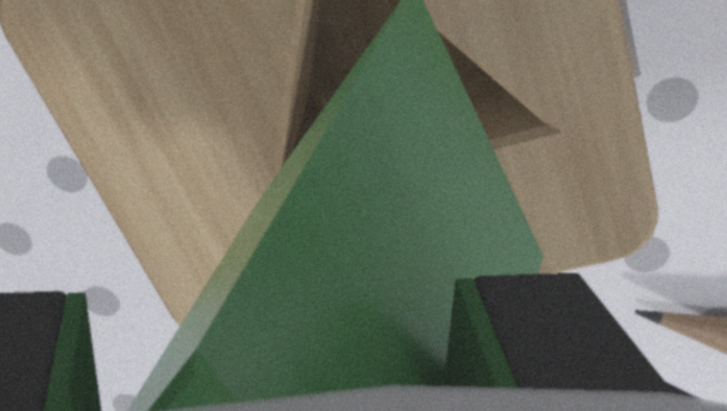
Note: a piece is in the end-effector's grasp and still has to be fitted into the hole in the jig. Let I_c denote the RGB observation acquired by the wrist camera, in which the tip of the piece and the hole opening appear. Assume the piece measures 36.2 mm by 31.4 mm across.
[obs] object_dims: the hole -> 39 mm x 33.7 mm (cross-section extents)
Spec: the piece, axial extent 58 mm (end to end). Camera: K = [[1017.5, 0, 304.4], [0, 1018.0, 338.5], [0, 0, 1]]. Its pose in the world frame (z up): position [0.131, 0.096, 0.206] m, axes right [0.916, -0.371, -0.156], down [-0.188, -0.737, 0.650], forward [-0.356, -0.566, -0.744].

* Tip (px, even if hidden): (404, 150)
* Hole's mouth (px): (377, 94)
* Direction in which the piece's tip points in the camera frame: [0.33, -0.66, 0.67]
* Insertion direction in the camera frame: [0.16, -0.65, 0.74]
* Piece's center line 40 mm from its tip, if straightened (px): (366, 383)
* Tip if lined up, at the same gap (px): (363, 159)
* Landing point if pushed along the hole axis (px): (414, 85)

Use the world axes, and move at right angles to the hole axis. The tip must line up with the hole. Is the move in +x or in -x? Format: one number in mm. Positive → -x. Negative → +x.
5.0

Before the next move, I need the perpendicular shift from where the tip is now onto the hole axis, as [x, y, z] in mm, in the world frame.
[-5.0, 0.2, 0.0]

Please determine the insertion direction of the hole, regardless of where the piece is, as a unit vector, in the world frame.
[0.00, 0.00, -1.00]

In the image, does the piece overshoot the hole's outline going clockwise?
Yes.

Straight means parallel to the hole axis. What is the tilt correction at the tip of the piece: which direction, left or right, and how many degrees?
Left, 9.7°

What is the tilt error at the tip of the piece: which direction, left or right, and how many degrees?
Right, 9.7°

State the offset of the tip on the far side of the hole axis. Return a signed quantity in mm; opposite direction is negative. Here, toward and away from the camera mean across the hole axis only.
-2.2

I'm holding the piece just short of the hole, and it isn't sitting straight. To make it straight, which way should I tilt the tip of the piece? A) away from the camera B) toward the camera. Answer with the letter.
A

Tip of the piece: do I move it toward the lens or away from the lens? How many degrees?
Away from the lens, 4.3°
